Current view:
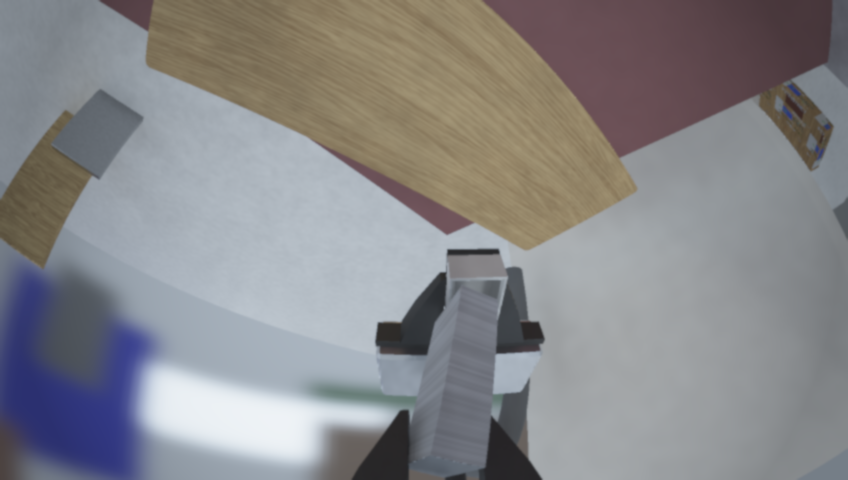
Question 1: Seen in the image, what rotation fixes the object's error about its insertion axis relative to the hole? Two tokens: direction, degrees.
anticlockwise 22

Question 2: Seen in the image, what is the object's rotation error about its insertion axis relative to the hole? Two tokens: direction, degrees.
clockwise 22

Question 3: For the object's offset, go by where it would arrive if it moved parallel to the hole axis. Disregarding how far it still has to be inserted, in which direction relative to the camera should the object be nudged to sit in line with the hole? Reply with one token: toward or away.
away

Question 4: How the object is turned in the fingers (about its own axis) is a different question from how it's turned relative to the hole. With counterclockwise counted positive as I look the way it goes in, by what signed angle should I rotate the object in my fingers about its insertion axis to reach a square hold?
22°

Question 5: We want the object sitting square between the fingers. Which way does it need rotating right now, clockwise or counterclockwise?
It needs rotating counterclockwise, by 22°.

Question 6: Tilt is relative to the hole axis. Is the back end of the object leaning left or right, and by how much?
Left, 11°

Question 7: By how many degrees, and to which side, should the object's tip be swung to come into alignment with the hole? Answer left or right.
11 degrees, left

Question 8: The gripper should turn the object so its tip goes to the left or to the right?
So the tip goes to the left.

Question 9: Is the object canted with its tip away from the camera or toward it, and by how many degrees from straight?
Tip away from the camera, 2°

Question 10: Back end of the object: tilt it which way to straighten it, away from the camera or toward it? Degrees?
Away from the camera, 2°

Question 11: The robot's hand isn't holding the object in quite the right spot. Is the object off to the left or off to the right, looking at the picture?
It's off to the left.

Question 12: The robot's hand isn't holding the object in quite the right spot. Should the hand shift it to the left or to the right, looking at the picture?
It should shift it to the right.

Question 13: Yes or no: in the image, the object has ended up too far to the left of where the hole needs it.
Yes
